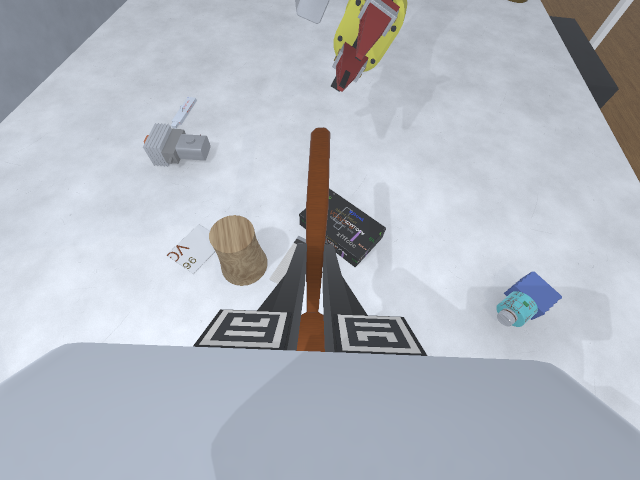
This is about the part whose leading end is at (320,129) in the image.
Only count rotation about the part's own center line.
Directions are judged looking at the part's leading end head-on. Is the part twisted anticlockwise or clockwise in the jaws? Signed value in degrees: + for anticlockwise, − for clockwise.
-10

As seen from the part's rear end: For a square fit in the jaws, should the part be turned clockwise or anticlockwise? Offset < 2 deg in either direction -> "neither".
clockwise

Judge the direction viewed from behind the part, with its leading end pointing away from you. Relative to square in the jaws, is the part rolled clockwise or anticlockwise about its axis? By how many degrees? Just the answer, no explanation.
10 deg anticlockwise
